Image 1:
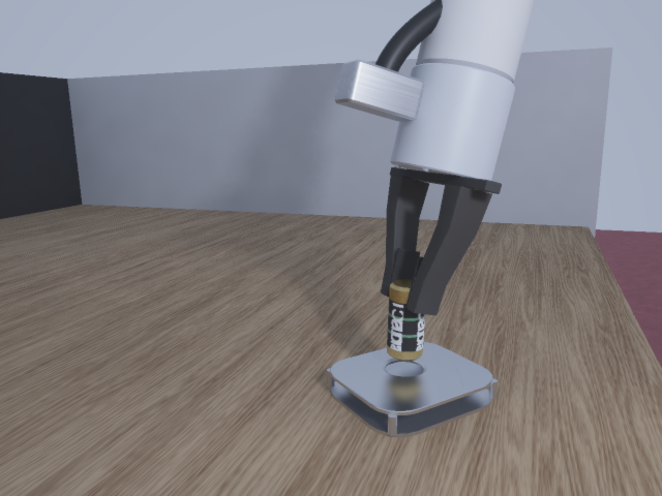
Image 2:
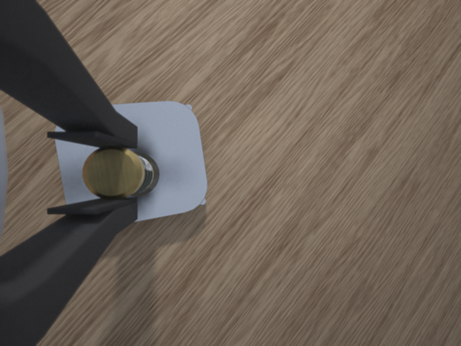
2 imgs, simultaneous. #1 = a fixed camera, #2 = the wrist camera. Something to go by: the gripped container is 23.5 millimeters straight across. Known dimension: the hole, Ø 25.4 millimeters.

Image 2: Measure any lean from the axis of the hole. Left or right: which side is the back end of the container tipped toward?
Left

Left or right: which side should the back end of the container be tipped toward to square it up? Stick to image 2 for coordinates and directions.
Right

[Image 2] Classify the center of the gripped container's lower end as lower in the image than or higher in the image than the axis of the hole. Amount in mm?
0.0 mm

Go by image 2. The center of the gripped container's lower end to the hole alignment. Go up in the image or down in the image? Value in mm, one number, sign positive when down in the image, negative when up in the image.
0.0

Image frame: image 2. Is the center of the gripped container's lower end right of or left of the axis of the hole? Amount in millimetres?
0.0 mm
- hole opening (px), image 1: (404, 366)
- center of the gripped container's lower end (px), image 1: (404, 354)
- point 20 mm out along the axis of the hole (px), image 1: (404, 338)
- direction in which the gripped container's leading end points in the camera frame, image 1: [-0.02, 0.97, 0.23]
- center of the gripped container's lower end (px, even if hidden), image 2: (134, 174)
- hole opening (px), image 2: (136, 174)
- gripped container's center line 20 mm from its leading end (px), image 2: (127, 173)
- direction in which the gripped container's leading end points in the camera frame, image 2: [-0.22, 0.02, 0.97]
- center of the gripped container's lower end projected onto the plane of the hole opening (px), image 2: (136, 174)
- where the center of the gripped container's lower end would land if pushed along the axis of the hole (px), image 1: (404, 366)
